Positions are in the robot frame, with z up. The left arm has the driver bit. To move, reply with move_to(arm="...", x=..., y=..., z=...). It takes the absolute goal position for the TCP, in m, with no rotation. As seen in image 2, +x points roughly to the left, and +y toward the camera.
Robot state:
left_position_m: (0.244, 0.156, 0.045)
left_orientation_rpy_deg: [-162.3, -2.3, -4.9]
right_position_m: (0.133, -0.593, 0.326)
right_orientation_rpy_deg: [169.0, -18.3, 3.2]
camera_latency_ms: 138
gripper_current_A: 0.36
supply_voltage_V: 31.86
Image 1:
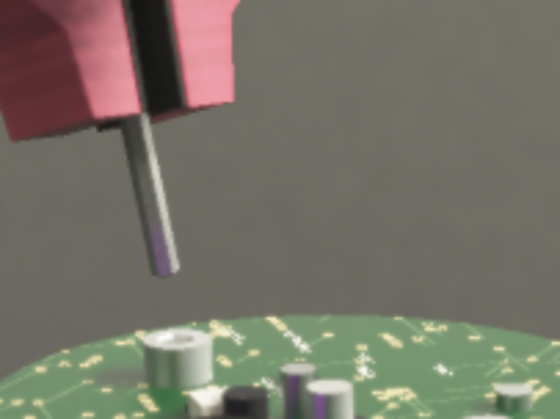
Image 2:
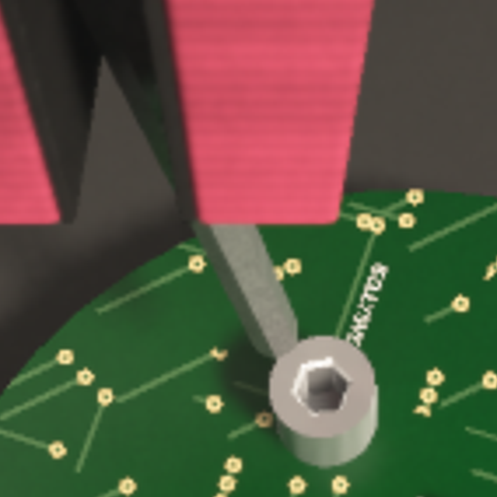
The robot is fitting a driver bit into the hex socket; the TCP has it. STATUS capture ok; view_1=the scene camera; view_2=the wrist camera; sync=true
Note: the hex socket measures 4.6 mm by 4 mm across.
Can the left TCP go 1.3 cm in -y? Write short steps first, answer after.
Now at (0.244, 0.156, 0.045)
Move by (0.000, -0.013, 0.000)
x: 0.244 + 0.000 = 0.244
y: 0.156 - 0.013 = 0.143
z: 0.045 + 0.000 = 0.045
Answer: move_to(arm="left", x=0.244, y=0.143, z=0.045)

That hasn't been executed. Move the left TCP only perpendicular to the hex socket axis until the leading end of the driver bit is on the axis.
move_to(arm="left", x=0.241, y=0.155, z=0.045)
